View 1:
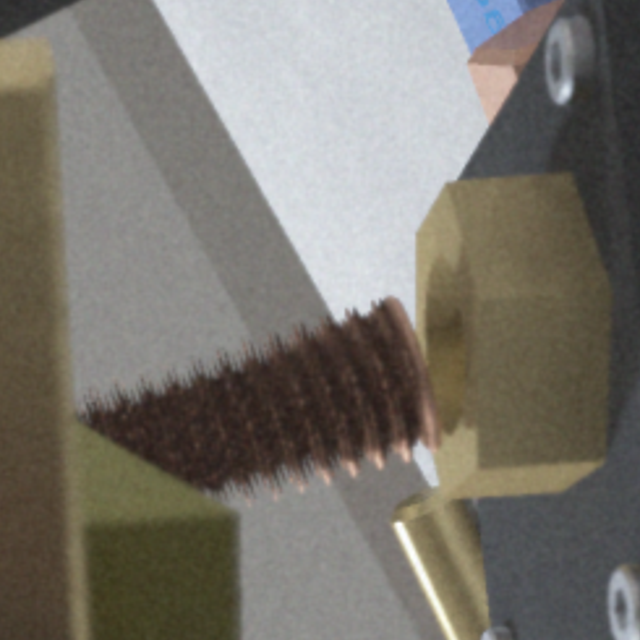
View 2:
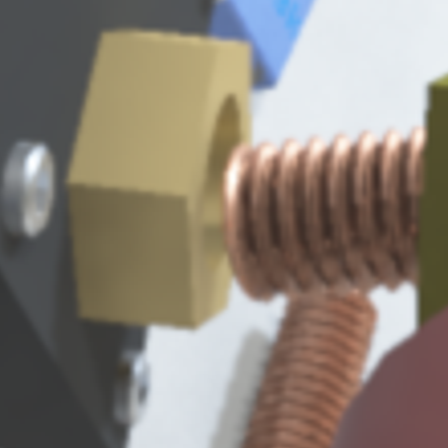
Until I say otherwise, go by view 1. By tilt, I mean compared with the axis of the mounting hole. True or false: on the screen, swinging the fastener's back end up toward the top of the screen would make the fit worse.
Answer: False

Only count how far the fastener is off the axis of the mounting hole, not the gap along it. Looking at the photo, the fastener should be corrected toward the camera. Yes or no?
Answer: No

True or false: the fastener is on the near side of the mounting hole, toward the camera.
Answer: True

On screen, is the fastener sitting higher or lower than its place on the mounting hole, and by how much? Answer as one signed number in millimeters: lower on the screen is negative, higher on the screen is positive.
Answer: -1.8 mm

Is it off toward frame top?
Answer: No

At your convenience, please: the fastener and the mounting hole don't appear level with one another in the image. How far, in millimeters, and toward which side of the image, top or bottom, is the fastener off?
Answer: Toward the bottom, 1.8 mm

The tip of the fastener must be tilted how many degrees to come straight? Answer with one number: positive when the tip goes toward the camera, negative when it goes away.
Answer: -4.0°

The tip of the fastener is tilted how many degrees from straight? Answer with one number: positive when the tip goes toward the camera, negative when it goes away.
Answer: +4.0°
